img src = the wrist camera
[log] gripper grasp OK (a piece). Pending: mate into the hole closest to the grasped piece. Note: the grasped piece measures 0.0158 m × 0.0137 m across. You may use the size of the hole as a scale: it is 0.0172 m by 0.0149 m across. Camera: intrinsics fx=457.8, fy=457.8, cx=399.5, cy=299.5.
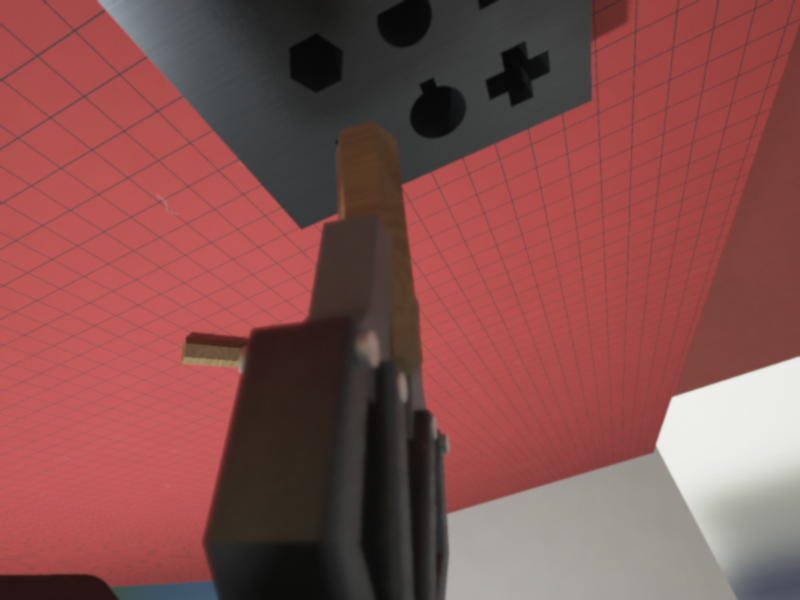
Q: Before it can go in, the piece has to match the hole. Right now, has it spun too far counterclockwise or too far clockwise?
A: clockwise
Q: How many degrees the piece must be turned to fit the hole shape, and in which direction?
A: 5.6° counterclockwise
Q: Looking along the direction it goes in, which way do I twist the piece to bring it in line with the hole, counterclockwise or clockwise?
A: Twist it 5.6° counterclockwise.
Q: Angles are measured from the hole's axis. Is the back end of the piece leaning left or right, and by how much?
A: Left, 7.1°
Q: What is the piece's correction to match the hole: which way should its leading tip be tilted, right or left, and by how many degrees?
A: Left, 7.1 degrees
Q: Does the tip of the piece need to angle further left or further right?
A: Further left
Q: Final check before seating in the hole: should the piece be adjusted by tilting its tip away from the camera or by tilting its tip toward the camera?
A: It should be adjusted by tilting its tip 6.8° away from the camera.
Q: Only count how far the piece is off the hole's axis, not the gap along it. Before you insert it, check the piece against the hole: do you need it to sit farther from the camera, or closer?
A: Closer
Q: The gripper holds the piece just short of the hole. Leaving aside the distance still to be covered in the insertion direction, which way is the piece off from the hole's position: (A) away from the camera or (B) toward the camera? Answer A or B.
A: A
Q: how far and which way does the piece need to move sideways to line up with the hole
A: 7.9 mm left
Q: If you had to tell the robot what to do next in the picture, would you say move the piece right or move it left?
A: I'd say move it left.
